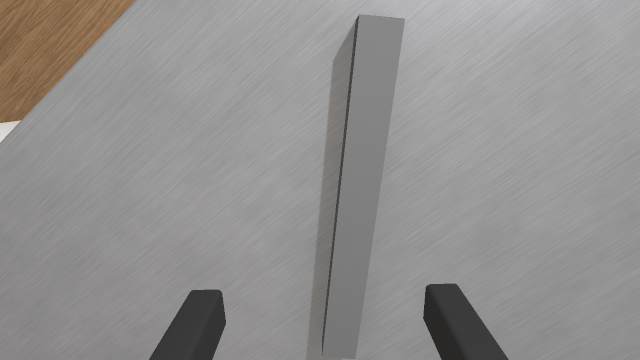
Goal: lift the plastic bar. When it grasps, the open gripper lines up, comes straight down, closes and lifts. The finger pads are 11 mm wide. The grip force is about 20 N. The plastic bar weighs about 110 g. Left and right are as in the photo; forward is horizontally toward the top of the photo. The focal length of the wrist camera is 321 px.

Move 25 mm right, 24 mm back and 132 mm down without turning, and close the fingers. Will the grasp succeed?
Yes.
